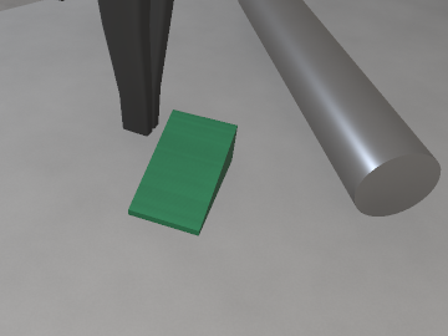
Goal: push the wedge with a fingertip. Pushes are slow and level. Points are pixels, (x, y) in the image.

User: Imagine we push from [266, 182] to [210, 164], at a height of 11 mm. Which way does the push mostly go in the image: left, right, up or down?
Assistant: left

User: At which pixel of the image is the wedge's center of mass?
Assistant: [189, 164]

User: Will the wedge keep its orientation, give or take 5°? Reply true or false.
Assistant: true
